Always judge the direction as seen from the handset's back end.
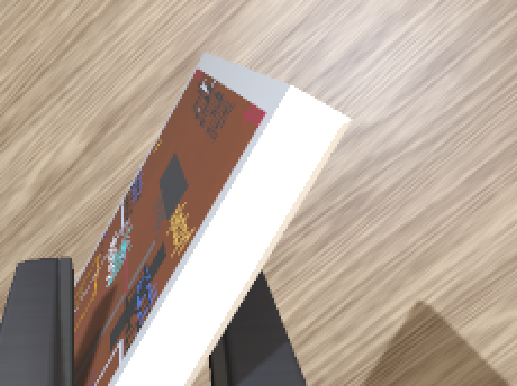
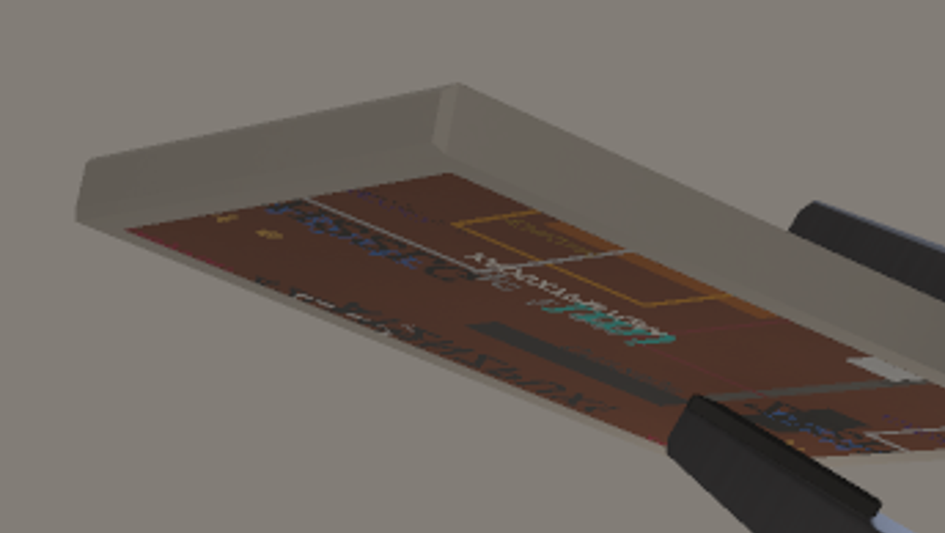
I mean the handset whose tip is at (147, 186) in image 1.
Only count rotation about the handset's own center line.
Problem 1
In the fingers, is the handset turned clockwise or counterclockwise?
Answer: Clockwise
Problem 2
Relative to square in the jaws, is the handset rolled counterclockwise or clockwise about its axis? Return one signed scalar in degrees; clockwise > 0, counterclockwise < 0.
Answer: 31
